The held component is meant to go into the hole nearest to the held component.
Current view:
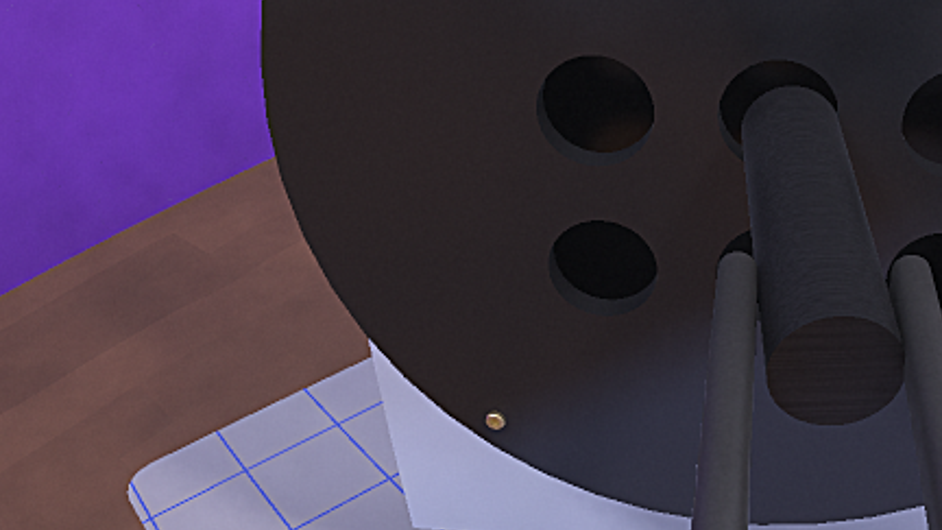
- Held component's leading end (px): (790, 130)
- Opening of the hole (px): (778, 117)
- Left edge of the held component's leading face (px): (741, 132)
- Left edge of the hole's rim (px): (717, 117)
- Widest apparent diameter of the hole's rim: 121 px
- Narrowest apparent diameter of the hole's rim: 111 px
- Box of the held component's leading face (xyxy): [741, 86, 838, 173]
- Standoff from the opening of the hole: 3.4 mm
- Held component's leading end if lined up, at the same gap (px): (778, 123)
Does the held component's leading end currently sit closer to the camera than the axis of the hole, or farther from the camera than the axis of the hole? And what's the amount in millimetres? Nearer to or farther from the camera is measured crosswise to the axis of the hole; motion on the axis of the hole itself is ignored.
1.5 mm farther
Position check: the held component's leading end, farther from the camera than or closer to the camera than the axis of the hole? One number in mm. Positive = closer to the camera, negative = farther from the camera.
-1.5
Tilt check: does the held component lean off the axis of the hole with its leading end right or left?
Left
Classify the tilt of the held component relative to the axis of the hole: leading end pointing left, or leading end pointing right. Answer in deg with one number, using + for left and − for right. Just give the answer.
5
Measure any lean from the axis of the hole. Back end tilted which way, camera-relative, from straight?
Away from the camera.
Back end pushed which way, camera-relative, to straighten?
Toward the camera.
